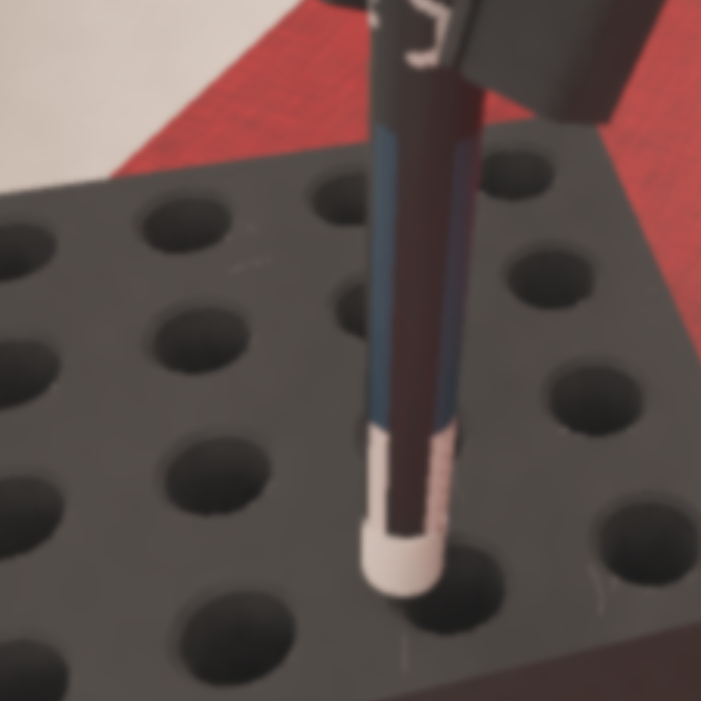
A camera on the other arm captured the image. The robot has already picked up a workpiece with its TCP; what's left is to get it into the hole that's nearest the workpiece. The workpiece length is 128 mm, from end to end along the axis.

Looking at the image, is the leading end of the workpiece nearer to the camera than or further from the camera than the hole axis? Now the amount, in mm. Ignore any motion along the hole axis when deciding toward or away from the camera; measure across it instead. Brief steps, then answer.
Lower end at (402, 568), hole at (450, 584)
Gap along the axis ≈ 2.9 mm
Pushed straight in, it lands at (405, 581)
Its miss has a component of 12.9 px further from the camera
Scale that way ≈ 6.02 px/mm
Offset = 12.9 / 6.02 = 2.1 mm
So: further, 2.1 mm
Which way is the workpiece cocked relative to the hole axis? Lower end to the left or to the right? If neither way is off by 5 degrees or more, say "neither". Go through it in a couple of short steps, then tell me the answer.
Lower end at (402, 568)
50 mm back along its center line: (418, 270)
If it were straight, that would be at (326, 283)
The difference has a component of 92.7 px to the right
At about 10.24 px/mm, that's 92.7 / 10.24 = 9.1 mm
Its tail end leans asin(9.1 / 50) = 10° that way, so its lower end points to the left
So: left
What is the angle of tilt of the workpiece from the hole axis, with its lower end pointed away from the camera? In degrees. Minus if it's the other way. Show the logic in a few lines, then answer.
If it were straight, the workpiece would be seen about 36° from end-on
It's seen about 37° from end-on
Its tail end leans 37 - 36 = 1° further from the camera, so its lower end points nearer to the camera
So: -1
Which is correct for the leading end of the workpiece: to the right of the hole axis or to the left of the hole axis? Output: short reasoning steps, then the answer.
Lower end at (402, 568), hole at (450, 584)
Gap along the axis ≈ 2.9 mm
Pushed straight in, it lands at (405, 581)
Its miss has a component of 43.1 px to the left
Scale that way ≈ 7.48 px/mm
Offset = 43.1 / 7.48 = 5.8 mm
So: left
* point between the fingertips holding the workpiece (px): (425, 41)
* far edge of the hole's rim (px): (439, 541)
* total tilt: 10 degrees
